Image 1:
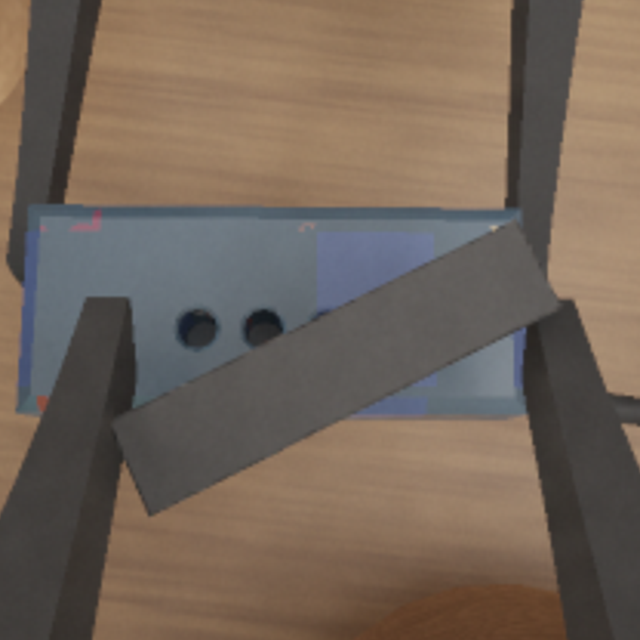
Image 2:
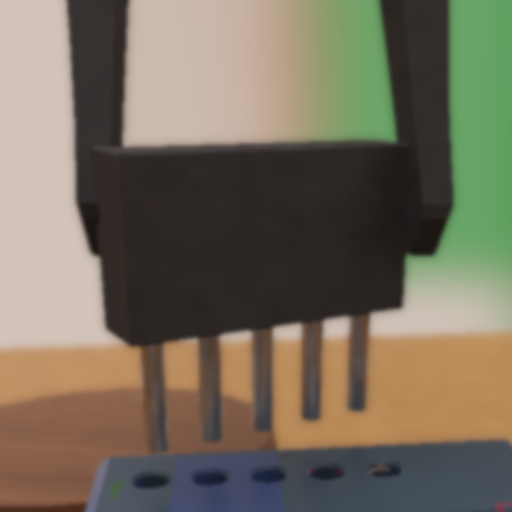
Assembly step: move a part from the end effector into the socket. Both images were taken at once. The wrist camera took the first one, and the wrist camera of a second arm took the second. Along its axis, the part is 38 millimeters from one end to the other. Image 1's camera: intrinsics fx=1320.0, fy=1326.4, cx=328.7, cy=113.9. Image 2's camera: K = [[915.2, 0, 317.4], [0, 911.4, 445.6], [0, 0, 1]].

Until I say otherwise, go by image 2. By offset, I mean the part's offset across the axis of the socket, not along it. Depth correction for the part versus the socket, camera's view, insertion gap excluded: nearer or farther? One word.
nearer

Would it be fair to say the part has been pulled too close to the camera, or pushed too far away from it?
pushed

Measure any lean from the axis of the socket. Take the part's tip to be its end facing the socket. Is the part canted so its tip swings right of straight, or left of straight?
Left

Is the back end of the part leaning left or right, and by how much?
Right, 2°

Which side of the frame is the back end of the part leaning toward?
Right

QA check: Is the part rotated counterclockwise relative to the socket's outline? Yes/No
Yes

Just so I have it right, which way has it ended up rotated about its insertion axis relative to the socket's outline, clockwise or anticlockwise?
Anticlockwise

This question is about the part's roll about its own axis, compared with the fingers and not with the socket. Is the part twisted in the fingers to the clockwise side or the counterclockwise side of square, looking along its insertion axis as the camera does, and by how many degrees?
the counterclockwise side, 26 degrees
